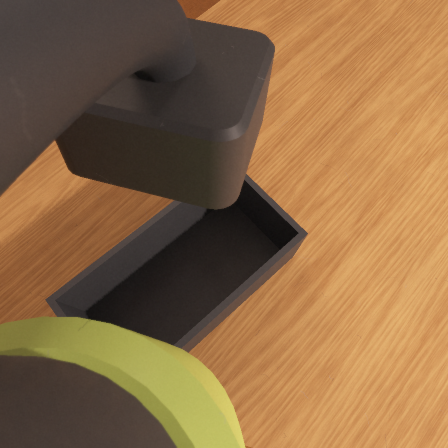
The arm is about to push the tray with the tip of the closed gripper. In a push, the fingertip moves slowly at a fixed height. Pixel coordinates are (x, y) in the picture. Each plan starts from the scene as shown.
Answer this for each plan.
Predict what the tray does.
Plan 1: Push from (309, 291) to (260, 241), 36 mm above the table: It slides, and turns counterclockwise by about 15° (seen from above).
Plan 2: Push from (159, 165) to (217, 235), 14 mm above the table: It slides, and turns clockwise by about 30° (seen from above).
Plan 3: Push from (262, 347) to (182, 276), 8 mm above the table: It slides along with almost no turn.
